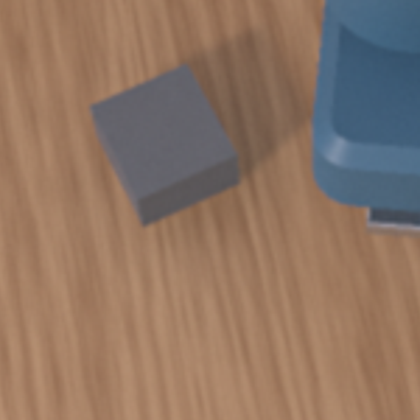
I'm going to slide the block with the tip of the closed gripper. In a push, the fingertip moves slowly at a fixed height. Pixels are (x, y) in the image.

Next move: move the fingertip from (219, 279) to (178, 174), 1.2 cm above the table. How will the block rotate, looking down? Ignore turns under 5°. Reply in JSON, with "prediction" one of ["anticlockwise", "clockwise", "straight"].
{"prediction": "straight"}
